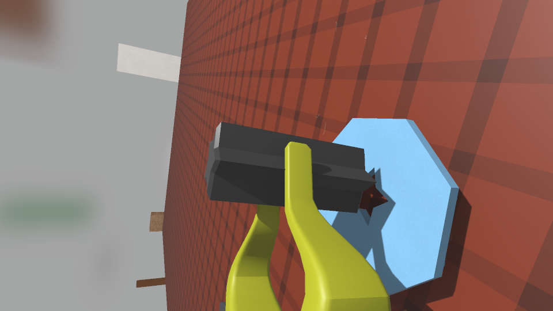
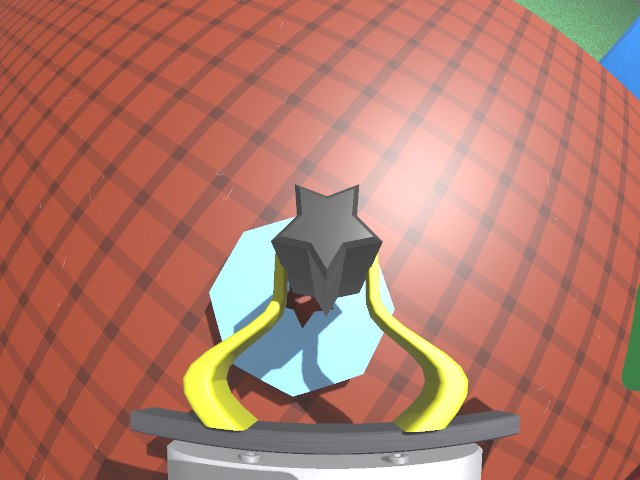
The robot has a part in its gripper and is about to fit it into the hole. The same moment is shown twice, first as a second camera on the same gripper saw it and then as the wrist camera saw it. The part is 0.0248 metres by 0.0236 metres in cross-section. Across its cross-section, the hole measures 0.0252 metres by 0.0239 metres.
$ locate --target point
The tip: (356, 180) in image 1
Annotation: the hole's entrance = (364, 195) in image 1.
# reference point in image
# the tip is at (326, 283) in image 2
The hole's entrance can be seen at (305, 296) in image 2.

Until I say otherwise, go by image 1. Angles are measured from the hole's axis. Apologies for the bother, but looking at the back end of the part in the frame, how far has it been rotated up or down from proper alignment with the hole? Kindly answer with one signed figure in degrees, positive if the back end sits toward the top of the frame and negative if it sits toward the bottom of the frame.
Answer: +4°
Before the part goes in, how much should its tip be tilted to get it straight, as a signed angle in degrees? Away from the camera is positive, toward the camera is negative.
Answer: +4°
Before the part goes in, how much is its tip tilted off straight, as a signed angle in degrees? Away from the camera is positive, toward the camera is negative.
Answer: -4°
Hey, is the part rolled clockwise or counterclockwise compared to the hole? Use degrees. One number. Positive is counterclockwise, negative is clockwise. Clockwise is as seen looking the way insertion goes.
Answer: +4
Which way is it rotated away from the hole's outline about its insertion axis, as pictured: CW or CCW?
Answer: CCW
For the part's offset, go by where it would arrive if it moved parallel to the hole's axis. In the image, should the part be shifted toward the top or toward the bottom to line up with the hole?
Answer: Toward the bottom
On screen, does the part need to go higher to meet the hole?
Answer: No
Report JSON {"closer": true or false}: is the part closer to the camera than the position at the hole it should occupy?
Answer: {"closer": true}
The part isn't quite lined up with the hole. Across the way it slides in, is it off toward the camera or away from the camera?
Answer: toward
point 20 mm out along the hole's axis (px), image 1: (326, 194)
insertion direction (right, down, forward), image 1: [0.90, 0.08, 0.43]
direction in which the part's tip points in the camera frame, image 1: [0.92, 0.15, 0.35]
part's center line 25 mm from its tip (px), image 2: (326, 265)
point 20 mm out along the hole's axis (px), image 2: (304, 290)
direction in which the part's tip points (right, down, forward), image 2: [0.02, 0.36, 0.93]
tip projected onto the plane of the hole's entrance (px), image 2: (325, 287)
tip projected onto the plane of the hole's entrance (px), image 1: (376, 181)
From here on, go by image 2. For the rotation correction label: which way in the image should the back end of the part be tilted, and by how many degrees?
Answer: Right, 3°
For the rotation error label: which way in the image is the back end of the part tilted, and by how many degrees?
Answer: Left, 3°
